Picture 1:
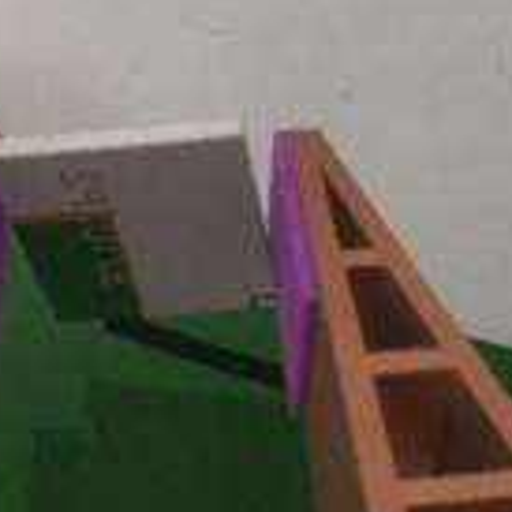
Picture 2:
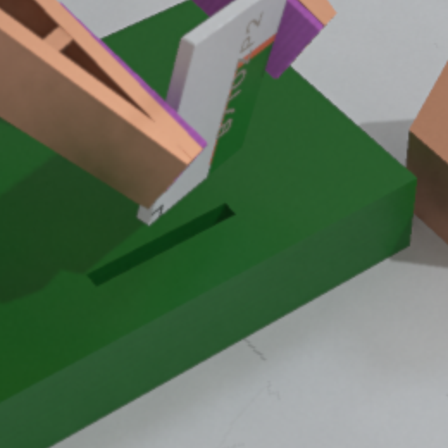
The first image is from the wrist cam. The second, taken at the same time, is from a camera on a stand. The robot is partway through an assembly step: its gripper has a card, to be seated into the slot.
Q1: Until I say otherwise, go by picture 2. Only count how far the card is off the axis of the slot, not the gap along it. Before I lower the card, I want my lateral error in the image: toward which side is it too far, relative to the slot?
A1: The right.
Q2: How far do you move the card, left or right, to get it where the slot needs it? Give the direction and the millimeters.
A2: 5 mm left
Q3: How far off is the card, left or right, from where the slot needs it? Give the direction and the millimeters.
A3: 5 mm right
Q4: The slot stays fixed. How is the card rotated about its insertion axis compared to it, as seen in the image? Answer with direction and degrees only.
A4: counterclockwise 21 degrees
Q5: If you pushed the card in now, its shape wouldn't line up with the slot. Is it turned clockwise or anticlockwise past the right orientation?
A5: It's turned anticlockwise past it.
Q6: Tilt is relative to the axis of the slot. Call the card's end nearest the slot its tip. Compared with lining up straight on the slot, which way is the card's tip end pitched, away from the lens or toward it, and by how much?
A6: Toward the lens, 2°
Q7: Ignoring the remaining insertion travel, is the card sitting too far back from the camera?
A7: Yes.
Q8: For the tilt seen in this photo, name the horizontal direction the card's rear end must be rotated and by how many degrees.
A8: Left, 14°
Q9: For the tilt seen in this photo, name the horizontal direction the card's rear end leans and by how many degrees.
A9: Right, 14°
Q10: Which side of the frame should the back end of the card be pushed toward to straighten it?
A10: Left
